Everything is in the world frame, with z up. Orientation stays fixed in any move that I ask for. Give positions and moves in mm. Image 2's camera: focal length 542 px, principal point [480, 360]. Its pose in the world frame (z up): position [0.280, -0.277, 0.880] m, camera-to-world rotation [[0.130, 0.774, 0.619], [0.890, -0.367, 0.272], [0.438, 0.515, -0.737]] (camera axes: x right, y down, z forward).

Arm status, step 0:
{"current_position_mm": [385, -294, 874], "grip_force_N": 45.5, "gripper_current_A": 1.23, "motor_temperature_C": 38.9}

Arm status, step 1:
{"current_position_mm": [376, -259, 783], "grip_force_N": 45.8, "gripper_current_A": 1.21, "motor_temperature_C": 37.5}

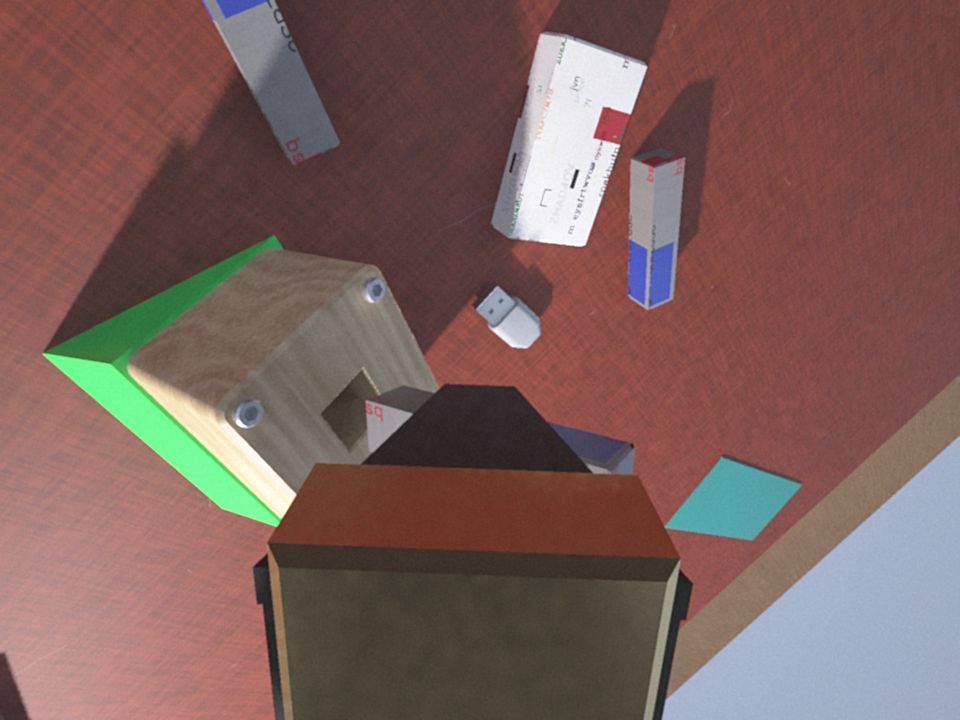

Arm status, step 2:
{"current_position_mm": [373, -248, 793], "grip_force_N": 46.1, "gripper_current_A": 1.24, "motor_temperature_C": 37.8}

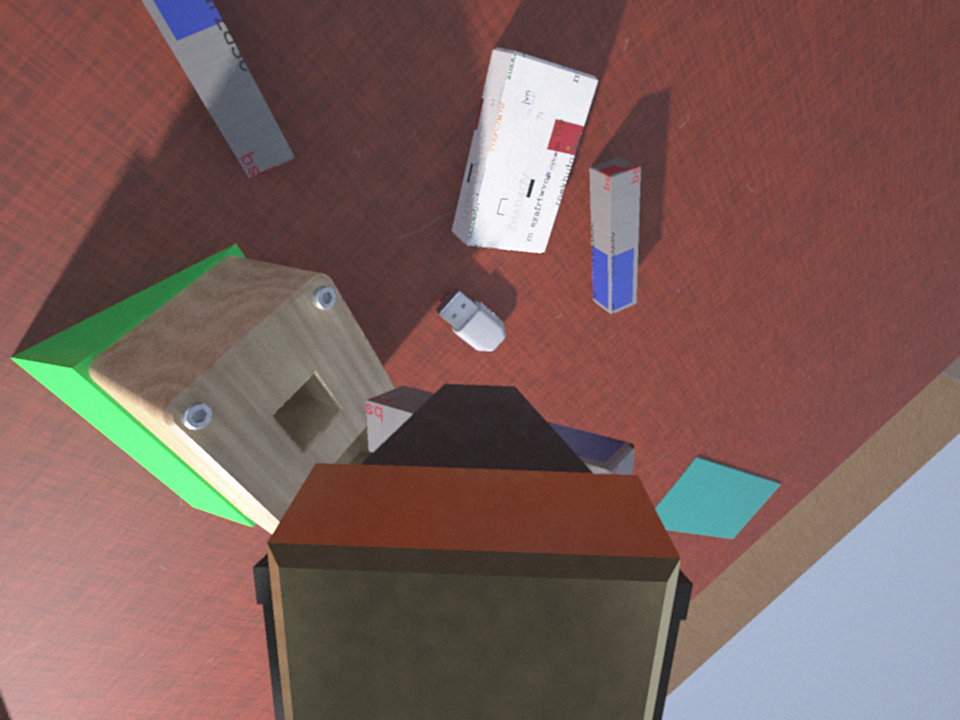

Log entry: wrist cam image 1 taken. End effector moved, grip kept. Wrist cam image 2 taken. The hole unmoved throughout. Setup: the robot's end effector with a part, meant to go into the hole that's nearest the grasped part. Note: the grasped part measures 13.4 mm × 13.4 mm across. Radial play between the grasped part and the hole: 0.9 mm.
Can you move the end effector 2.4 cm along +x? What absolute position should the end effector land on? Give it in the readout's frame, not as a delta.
[397, -248, 793]

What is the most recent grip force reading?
46.1 N

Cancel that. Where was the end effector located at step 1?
[376, -259, 783]

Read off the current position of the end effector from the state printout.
[373, -248, 793]
